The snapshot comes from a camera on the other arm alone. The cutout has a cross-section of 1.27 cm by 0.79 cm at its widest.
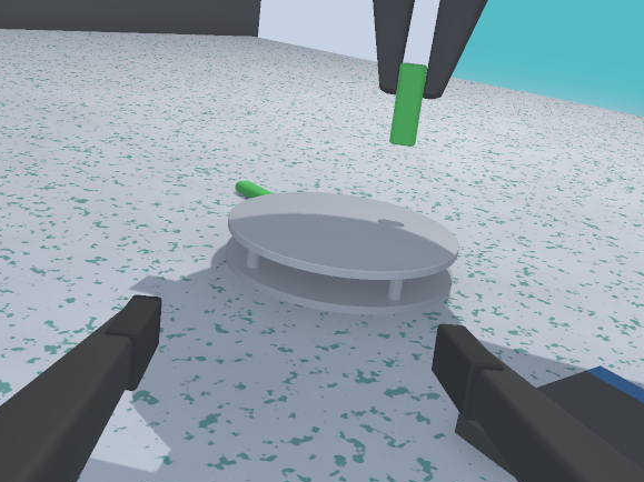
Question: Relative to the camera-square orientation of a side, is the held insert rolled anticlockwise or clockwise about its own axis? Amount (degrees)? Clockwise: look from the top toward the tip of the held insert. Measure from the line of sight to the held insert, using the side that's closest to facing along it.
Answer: 4° clockwise
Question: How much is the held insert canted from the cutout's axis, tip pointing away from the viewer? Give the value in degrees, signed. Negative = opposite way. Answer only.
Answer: 0
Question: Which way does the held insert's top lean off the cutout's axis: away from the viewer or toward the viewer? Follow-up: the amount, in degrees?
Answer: 0°
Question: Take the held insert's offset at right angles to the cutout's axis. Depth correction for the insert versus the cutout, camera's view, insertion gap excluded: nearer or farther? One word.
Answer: farther
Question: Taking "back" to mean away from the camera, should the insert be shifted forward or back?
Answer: back
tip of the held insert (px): x=402, y=144
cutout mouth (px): x=390, y=223
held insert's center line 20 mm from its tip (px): x=409, y=97
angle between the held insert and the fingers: 29°
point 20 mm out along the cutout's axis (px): x=397, y=182
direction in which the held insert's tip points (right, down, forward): [-0.10, 0.93, 0.36]
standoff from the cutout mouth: 40 mm
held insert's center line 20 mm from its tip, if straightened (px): x=409, y=97
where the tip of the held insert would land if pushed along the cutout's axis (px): x=387, y=231
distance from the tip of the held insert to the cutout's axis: 14 mm
